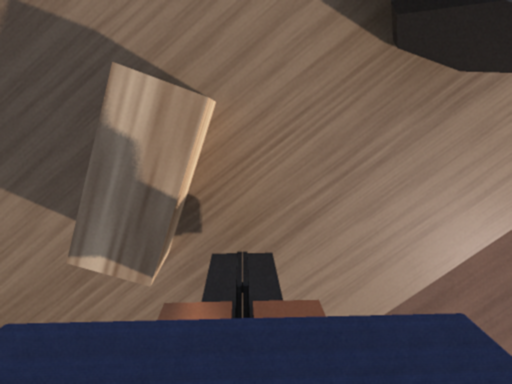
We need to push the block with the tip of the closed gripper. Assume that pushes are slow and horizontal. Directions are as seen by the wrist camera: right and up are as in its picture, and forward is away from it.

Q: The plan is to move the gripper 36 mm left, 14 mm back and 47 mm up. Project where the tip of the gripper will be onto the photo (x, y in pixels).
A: (146, 157)

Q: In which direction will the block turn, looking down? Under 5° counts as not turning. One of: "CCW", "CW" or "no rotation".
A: CCW
